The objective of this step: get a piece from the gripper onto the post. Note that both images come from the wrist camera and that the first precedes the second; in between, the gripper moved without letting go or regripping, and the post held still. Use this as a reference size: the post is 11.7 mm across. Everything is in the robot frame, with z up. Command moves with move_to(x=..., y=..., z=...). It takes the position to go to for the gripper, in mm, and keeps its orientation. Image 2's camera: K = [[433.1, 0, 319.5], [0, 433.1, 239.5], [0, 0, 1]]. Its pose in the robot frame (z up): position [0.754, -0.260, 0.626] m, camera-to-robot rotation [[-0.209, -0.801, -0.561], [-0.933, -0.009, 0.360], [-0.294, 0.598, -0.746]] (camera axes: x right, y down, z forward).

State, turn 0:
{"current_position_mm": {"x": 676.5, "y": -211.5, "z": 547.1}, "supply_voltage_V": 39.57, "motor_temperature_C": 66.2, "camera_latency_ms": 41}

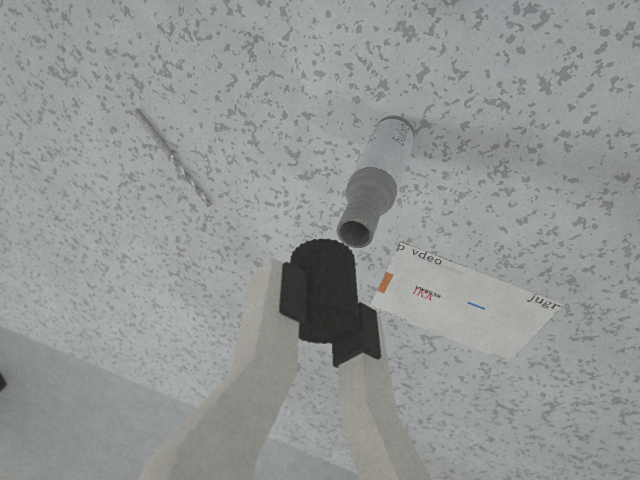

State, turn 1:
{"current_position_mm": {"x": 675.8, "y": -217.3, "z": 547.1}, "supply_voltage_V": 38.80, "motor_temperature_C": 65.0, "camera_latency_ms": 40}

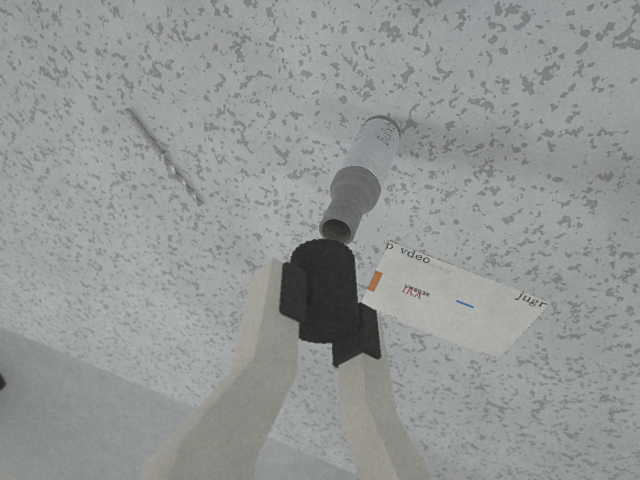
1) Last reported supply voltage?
38.80 V

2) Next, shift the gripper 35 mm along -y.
move_to(x=675.8, y=-252.3, z=547.1)

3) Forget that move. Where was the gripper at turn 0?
{"x": 676.5, "y": -211.5, "z": 547.1}

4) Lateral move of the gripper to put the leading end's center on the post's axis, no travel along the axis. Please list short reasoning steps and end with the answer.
Now at {"x": 675.8, "y": -217.3, "z": 547.1}
Move by {"x": 0.1, "y": -0.3, "z": 0.0}
x: 675.8 + 0.1 = 675.9
y: -217.3 - 0.3 = -217.6
z: 547.1 + 0.0 = 547.1
Answer: move_to(x=675.9, y=-217.6, z=547.1)
